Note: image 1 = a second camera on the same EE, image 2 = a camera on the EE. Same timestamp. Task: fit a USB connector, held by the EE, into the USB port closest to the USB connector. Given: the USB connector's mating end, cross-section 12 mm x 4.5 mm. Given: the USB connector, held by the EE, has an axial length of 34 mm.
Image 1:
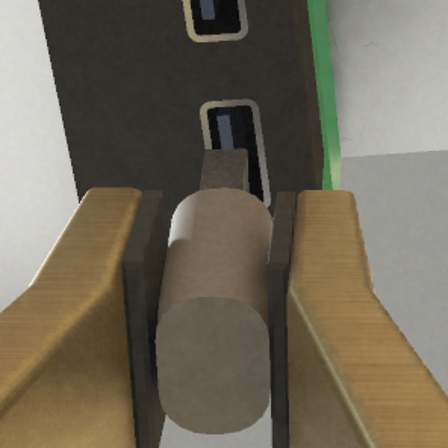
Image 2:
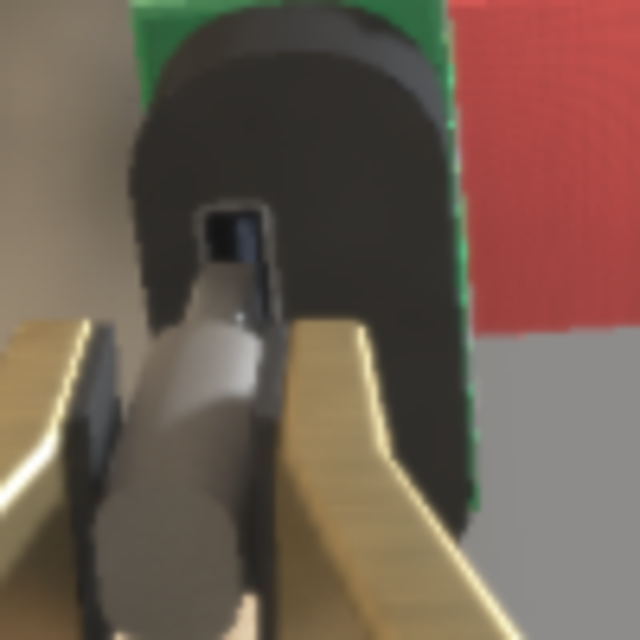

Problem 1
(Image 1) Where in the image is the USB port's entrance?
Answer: (235, 156)
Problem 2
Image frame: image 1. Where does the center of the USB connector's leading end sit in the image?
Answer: (228, 199)
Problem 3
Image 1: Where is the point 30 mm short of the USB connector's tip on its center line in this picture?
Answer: (215, 342)
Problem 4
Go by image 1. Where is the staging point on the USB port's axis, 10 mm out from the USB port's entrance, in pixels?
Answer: (228, 199)
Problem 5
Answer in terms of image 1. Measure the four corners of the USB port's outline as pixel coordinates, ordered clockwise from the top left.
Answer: (205, 107), (251, 104), (264, 204), (220, 207)
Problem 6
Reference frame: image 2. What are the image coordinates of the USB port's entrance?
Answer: (239, 277)
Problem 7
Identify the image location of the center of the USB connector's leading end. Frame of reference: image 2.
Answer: (231, 325)
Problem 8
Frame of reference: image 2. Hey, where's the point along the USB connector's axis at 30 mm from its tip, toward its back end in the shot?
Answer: (176, 534)
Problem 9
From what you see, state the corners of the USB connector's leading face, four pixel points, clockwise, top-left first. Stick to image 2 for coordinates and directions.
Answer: (201, 259), (256, 260), (260, 390), (206, 388)
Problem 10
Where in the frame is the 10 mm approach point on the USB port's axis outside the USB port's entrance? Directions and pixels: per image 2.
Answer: (230, 327)
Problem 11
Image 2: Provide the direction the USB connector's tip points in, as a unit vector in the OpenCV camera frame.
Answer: [0.05, -0.50, 0.86]
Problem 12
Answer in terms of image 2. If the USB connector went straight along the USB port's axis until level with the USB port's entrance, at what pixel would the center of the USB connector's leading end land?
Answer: (240, 276)
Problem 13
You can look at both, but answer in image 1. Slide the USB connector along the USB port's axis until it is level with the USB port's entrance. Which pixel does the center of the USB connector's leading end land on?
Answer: (235, 157)
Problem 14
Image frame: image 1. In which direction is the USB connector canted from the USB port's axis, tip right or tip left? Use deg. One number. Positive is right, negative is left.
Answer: -2
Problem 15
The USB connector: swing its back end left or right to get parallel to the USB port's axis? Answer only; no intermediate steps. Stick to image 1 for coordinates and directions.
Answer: left
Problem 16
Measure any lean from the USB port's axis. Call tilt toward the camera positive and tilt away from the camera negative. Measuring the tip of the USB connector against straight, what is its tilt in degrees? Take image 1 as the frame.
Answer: -4°
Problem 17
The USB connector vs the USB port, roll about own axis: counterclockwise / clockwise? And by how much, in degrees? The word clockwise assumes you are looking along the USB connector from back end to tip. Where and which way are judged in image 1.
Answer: clockwise, 5°
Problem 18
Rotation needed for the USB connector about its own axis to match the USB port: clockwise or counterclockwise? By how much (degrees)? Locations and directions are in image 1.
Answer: counterclockwise, 5°
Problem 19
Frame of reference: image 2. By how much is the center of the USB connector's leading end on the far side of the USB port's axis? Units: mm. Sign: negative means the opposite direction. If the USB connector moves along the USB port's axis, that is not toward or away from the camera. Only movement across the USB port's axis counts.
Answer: 0
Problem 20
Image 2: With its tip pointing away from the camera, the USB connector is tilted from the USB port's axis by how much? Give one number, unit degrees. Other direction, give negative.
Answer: -4
